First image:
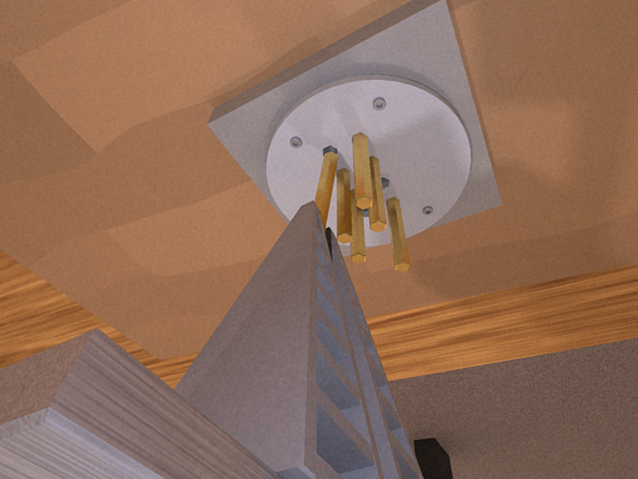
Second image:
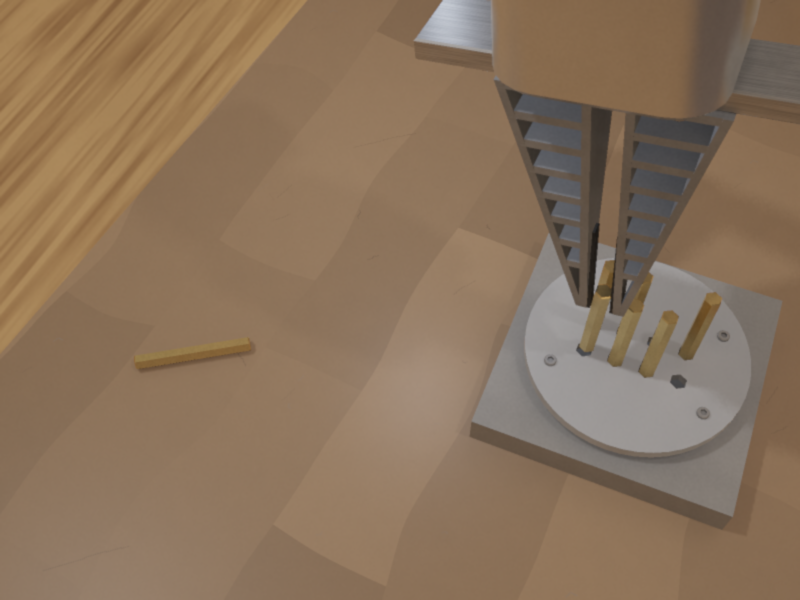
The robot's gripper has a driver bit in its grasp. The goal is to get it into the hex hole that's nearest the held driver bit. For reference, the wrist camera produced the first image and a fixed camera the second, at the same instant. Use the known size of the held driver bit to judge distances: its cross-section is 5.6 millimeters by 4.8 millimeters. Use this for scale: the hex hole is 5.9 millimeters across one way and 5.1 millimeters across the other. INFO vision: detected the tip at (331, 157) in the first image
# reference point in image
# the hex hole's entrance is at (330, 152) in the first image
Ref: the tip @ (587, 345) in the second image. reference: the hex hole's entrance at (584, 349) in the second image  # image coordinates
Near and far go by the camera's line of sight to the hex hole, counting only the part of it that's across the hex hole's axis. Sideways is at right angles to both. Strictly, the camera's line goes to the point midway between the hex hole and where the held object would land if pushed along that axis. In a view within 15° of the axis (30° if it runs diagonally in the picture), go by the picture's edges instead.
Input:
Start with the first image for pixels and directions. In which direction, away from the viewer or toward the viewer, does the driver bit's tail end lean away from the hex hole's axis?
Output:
Away
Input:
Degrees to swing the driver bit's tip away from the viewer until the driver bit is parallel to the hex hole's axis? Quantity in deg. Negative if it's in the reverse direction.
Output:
3
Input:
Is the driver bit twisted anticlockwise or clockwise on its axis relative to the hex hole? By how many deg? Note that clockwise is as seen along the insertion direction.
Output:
Clockwise, 1°
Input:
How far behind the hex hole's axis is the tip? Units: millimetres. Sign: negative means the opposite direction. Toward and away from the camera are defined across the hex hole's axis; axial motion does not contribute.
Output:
0.3
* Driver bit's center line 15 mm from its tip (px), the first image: (325, 185)
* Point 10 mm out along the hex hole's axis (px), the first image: (329, 169)
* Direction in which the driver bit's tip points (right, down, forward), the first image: [0.14, -0.75, 0.64]
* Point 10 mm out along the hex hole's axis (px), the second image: (589, 334)
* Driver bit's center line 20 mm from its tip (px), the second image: (595, 320)
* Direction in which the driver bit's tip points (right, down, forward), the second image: [0.04, 0.44, 0.90]
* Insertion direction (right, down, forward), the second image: [0.00, 0.54, 0.84]
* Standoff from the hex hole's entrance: 2.6 mm
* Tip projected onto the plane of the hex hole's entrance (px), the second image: (586, 349)
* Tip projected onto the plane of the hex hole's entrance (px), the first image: (331, 153)
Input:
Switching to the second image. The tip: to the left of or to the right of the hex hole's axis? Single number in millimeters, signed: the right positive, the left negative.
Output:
0.5
